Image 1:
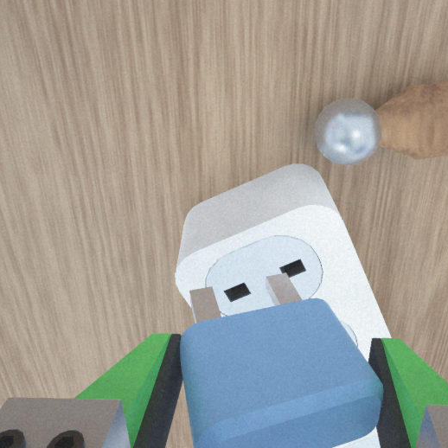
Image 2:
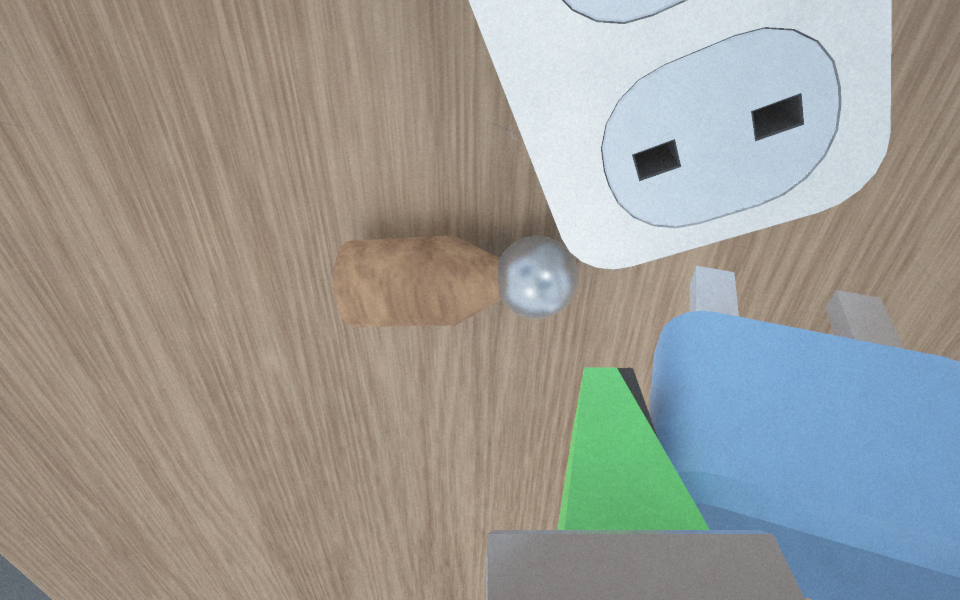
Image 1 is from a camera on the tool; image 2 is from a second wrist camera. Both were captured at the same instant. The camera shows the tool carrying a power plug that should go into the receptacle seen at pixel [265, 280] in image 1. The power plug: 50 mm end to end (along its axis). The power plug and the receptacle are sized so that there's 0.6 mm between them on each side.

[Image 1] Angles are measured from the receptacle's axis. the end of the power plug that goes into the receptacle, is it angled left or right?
left

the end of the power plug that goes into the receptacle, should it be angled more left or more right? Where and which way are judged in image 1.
right

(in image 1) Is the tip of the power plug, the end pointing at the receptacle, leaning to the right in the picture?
No

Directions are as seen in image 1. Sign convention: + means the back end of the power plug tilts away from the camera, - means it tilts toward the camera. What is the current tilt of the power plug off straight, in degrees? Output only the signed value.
-2

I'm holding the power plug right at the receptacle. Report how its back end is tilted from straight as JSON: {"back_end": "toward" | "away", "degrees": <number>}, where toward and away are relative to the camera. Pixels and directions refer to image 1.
{"back_end": "toward", "degrees": 2}

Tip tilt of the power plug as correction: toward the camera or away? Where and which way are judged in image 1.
As correction, the tip should be tilted 2° toward the camera.

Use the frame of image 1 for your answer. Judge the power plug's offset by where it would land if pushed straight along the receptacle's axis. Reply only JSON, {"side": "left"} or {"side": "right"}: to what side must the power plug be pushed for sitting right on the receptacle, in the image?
{"side": "right"}

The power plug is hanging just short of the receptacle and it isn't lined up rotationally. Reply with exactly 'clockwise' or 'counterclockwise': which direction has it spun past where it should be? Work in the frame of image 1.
clockwise

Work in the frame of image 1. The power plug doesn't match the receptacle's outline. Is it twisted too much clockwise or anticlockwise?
clockwise

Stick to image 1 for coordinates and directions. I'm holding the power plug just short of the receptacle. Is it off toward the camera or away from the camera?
It's off toward the camera.
